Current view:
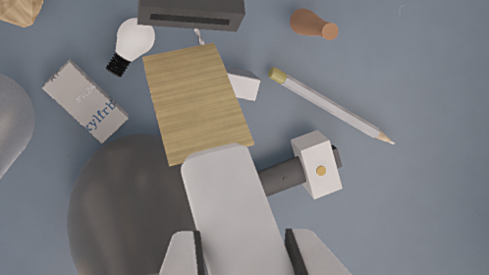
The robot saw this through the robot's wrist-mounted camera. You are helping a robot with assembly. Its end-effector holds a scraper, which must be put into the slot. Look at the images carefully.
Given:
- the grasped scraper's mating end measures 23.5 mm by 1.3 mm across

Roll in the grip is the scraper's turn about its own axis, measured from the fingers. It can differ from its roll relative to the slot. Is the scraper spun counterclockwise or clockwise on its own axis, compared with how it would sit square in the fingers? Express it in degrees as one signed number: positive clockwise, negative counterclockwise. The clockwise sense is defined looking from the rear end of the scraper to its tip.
-1
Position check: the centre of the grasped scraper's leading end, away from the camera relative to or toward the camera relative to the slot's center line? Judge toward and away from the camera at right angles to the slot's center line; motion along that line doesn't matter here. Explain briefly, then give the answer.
Tip at (178, 50), slot at (190, 19)
Gap along the axis ≈ 9.7 mm
Pushed straight in, it lands at (178, 23)
Its miss has a component of 3.9 px away from the camera
Scale that way ≈ 1.65 px/mm
Offset = 3.9 / 1.65 = 2.4 mm
Final answer: Away
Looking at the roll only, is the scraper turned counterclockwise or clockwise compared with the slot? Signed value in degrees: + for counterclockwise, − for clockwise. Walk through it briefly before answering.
Across its tip, its midline runs from (142, 57) to (213, 43)
Matched to the slot, that would run from (142, 54) to (213, 45)
So it's rolled about 7° counterclockwise
Final answer: 7
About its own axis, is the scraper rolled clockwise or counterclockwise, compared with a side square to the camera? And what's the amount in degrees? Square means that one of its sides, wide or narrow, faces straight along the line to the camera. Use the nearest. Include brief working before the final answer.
Across its tip, its midline runs from (142, 57) to (213, 43)
Square to the camera, that would run from (143, 61) to (213, 38)
So it's rolled about 11° clockwise
Final answer: Clockwise, 11°
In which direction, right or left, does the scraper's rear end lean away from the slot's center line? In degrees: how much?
Right, 14°
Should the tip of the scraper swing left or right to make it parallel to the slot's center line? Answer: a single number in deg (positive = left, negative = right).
-14
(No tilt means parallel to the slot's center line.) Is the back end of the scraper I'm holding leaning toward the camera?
Yes.
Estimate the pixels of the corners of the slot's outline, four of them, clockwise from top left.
(150, 13), (231, 19), (228, 25), (149, 19)
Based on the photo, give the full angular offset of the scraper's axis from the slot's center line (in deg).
16°
